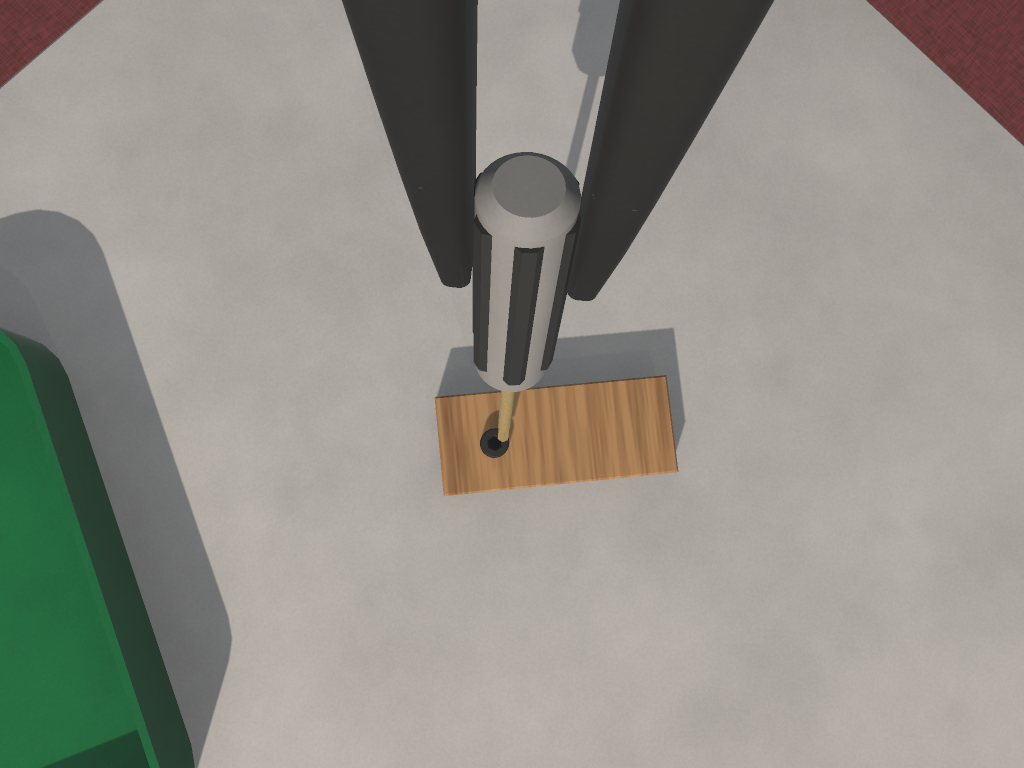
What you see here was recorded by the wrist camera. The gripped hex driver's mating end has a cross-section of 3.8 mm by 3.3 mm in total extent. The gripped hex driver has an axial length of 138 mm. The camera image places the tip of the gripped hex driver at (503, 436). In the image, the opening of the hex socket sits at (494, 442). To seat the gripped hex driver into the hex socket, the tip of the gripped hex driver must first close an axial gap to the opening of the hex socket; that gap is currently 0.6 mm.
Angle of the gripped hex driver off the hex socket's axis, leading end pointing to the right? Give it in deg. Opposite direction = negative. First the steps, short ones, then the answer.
Leading end at (503, 436)
50 mm back along its center line: (509, 377)
If it were straight, that would be at (512, 424)
The difference has a component of 3.3 px to the left
At about 3.77 px/mm, that's 3.3 / 3.77 = 0.9 mm
Its top leans asin(0.9 / 50) = 1° that way, so its leading end points to the right
So: 1

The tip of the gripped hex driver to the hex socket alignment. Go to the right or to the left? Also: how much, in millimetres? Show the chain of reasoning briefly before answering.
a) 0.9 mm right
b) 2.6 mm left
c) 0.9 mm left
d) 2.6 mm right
Leading end at (503, 436), hex socket at (494, 442)
Gap along the axis ≈ 0.6 mm
Pushed straight in, it lands at (503, 437)
Its miss has a component of 8.1 px to the right
Scale that way ≈ 3.11 px/mm
Offset = 8.1 / 3.11 = 2.6 mm
So: b

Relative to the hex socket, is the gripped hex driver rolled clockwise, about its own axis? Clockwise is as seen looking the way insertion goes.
Yes

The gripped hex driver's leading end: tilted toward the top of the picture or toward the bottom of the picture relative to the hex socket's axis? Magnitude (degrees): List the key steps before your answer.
Leading end at (503, 436)
50 mm back along its center line: (509, 377)
If it were straight, that would be at (512, 424)
The difference has a component of 47.8 px toward the top of the picture
At about 3.75 px/mm, that's 47.8 / 3.75 = 12.7 mm
Its top leans asin(12.7 / 50) = 15° that way, so its leading end points toward the bottom of the picture
So: 15° down
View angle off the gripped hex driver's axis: 18°
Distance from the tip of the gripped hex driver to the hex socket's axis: 3.2 mm
